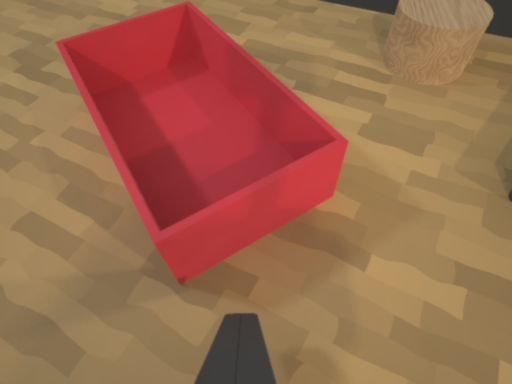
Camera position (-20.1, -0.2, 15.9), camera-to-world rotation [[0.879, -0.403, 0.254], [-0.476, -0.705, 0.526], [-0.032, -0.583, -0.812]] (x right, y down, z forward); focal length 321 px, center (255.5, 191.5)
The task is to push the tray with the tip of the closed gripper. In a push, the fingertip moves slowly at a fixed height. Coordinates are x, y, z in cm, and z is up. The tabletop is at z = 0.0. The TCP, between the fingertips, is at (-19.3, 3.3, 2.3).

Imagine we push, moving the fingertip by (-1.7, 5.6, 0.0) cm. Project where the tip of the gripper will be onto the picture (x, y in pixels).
(158, 231)

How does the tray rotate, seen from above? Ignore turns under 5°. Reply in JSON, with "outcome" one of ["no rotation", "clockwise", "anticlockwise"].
{"outcome": "clockwise"}

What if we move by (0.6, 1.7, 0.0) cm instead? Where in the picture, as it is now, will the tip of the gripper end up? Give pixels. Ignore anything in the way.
(236, 278)

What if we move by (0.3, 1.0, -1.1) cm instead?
(239, 302)

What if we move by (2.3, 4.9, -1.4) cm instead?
(240, 222)
